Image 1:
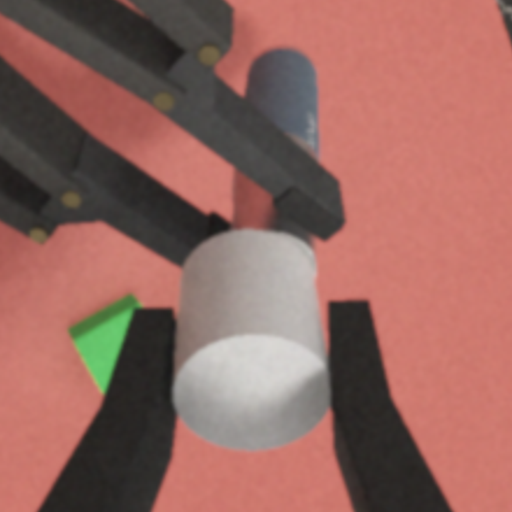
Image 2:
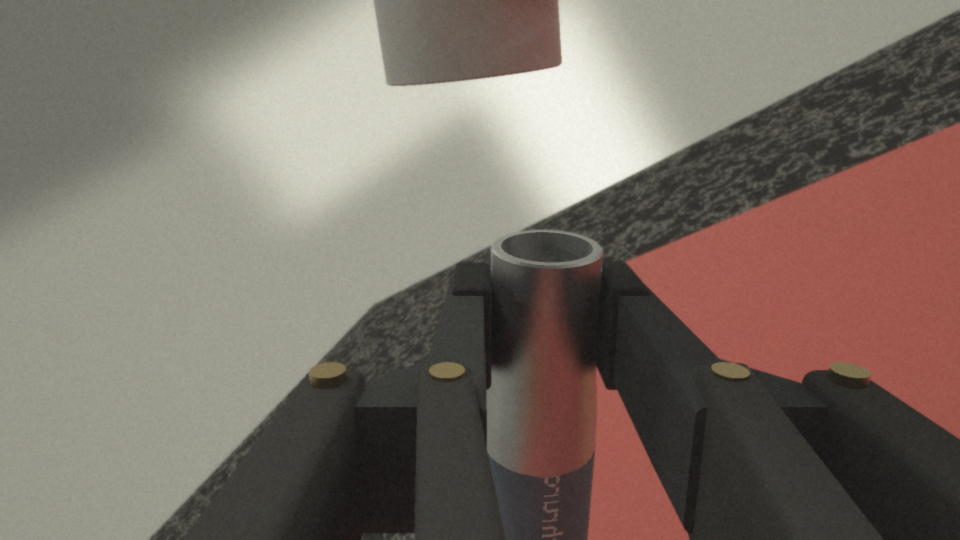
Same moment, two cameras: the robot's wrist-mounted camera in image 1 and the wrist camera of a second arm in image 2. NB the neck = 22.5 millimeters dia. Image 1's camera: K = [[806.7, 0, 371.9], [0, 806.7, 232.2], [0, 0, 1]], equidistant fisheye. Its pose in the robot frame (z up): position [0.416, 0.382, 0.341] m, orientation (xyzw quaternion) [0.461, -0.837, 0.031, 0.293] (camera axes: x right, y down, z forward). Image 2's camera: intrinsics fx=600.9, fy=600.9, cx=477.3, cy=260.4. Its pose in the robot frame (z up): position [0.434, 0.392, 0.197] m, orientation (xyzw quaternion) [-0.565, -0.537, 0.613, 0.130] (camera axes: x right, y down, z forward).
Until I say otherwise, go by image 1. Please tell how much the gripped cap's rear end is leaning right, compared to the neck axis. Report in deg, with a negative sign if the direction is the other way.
5
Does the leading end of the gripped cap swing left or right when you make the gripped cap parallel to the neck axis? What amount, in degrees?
5° right
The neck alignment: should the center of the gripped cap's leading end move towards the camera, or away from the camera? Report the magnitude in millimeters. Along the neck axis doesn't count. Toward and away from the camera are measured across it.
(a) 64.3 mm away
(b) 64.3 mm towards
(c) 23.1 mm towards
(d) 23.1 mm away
d
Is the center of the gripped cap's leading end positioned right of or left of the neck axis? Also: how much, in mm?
5.2 mm left
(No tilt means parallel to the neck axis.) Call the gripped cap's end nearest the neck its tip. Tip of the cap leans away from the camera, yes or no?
Yes
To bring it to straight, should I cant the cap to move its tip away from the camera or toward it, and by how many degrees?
Tip toward the camera, 4°
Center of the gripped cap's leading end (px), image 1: [247, 286]
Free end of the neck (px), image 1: [271, 269]
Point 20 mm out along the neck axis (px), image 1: [269, 324]
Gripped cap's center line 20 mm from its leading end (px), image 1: [250, 352]
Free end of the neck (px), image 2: [546, 246]
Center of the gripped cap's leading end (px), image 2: [473, 74]
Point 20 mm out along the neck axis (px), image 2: [550, 147]
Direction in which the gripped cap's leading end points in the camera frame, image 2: [0.11, 0.93, 0.34]
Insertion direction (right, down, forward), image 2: [0.00, 0.94, 0.35]
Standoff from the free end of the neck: 34.4 mm
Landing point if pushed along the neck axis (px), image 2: [474, 281]
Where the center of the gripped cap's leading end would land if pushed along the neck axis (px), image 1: [255, 190]
